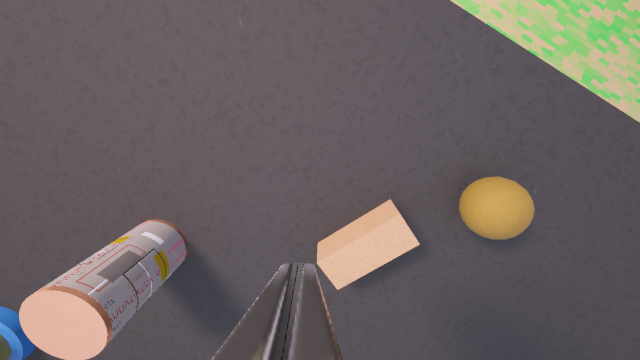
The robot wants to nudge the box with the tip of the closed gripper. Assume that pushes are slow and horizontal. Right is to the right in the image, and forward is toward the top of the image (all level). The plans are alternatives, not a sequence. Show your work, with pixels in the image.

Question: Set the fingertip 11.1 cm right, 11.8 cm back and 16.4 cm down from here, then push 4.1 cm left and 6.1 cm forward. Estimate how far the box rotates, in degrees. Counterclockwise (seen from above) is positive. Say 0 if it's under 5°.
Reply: Center of mass: (364, 243)
Path: (419, 273) to (384, 221)
Looking along the push, its line passes 3.2 cm right of the center of mass.
Pushing on the right turns it counterclockwise.
Answer: 38

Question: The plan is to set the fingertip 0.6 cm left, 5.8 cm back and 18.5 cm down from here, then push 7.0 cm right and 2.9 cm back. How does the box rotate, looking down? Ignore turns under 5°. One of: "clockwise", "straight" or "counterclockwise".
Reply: Center of mass: (364, 243)
Path: (311, 212) to (374, 237)
Looking along the push, its line passes 0.8 cm left of the center of mass.
Pushing on the left turns it clockwise.
Answer: clockwise
